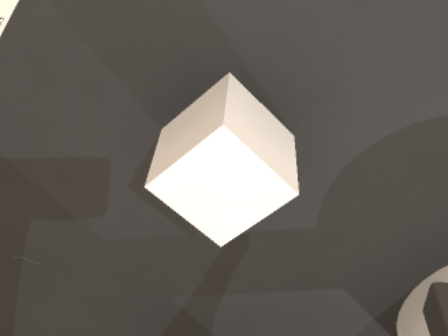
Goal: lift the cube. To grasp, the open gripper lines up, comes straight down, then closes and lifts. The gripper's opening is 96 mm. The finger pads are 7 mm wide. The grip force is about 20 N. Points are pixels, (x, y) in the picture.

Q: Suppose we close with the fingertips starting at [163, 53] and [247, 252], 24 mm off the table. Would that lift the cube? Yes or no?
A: Yes
